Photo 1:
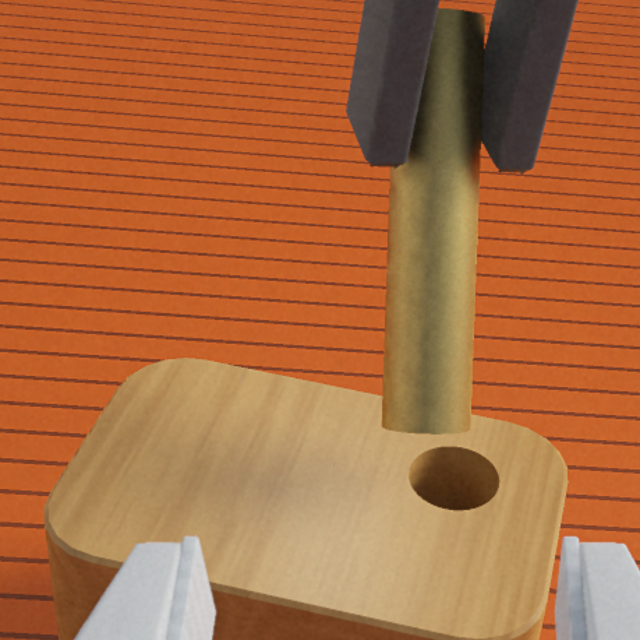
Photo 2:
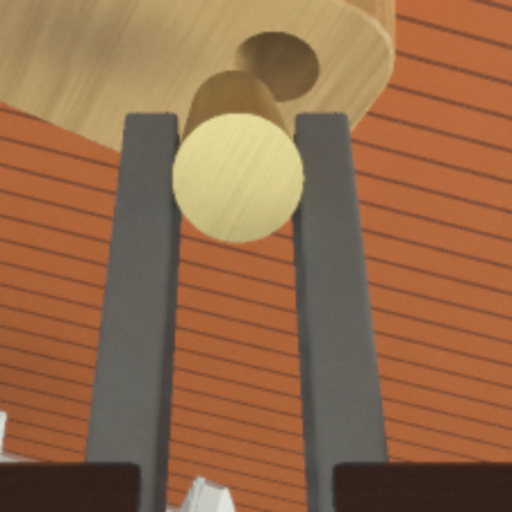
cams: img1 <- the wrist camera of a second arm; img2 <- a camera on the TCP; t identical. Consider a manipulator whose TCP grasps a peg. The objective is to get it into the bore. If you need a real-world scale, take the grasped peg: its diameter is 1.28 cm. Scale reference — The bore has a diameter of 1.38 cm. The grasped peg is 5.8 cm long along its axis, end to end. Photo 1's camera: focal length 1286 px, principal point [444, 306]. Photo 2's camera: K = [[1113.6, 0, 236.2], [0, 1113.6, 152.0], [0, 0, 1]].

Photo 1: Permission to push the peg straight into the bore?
Not yet. Swing the peg's back end 5° right and 33° to the near side, pivoting on its tip. Shift the peg 0.005 m right and 0.002 m to the far side. Then slide it straight in.
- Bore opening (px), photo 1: [454, 477]
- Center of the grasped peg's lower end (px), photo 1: [425, 427]
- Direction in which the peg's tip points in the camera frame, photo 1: [-0.04, 1.00, 0.05]
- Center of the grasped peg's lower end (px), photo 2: [233, 113]
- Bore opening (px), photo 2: [275, 67]
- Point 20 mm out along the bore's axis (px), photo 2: [265, 151]
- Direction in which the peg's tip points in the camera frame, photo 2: [-0.01, -0.14, 0.99]
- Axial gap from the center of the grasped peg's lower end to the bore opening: 0.011 m
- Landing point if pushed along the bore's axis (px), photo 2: [240, 68]
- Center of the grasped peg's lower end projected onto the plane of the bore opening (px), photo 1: [419, 483]
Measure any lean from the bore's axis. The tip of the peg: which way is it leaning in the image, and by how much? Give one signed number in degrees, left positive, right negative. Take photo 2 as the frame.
2°
